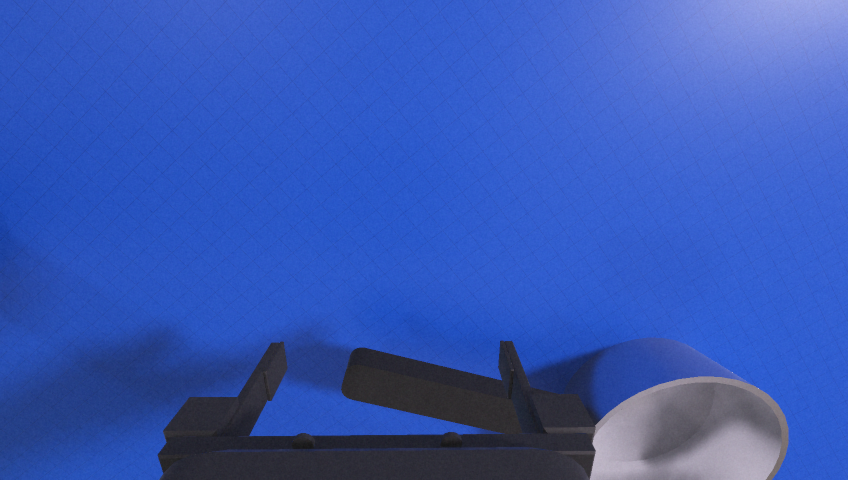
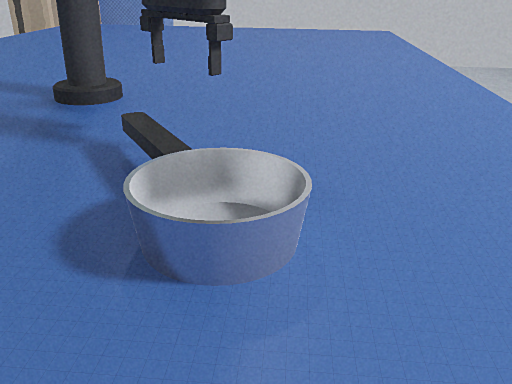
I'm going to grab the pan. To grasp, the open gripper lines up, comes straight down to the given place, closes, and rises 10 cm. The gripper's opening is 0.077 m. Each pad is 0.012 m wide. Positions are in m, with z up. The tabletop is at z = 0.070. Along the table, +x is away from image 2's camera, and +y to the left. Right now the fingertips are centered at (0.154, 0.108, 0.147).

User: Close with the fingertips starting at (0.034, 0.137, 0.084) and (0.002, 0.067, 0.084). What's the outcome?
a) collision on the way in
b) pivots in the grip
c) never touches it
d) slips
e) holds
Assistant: b
